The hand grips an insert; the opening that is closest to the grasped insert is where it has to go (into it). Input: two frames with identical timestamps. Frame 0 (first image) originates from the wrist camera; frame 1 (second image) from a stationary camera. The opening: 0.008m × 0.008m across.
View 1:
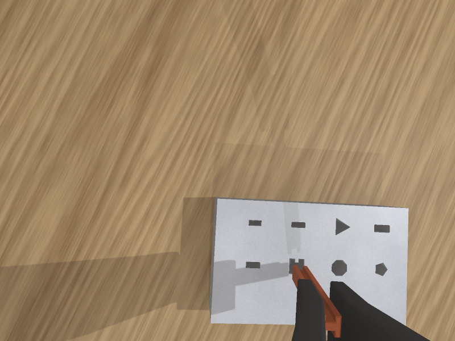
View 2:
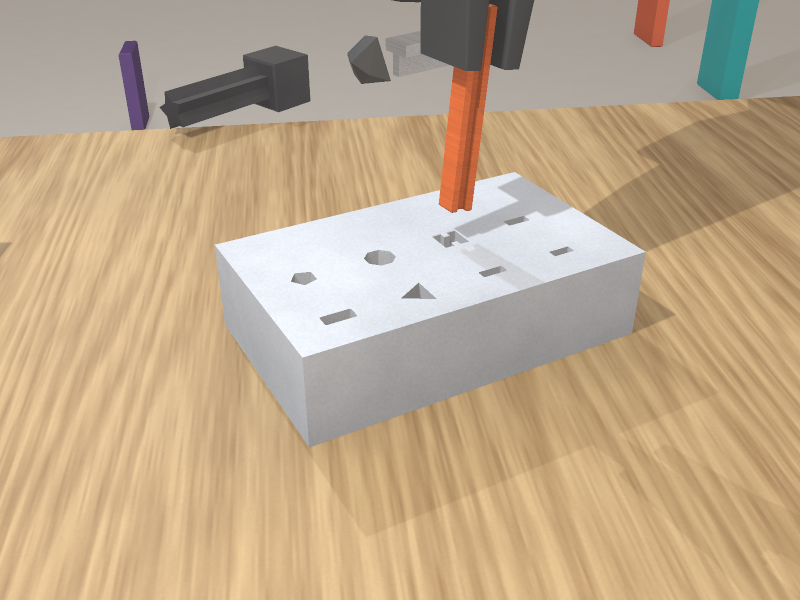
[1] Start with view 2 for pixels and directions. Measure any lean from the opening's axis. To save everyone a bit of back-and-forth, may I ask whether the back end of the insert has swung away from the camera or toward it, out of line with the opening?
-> Away
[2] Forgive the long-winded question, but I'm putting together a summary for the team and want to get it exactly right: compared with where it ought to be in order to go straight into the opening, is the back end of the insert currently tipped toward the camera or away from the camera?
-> Away
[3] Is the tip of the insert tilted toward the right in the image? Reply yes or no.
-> no
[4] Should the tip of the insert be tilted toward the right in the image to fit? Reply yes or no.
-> yes
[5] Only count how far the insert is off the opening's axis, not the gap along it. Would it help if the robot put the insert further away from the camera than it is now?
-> No
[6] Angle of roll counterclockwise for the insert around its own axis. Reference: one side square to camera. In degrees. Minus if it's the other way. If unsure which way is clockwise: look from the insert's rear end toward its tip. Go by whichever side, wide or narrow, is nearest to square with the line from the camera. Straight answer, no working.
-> 35
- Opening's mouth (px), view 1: (296,266)
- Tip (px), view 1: (299,272)
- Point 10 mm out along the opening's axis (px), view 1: (302,271)
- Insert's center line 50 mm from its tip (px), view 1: (325,316)
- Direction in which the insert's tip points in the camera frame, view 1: [0.04, 0.00, 1.00]
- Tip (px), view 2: (454,208)
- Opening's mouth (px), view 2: (450,238)
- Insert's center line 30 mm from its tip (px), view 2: (467,106)
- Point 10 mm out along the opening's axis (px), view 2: (451,208)
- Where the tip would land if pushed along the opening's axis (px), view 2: (453,236)
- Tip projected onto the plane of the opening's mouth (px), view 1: (293,267)
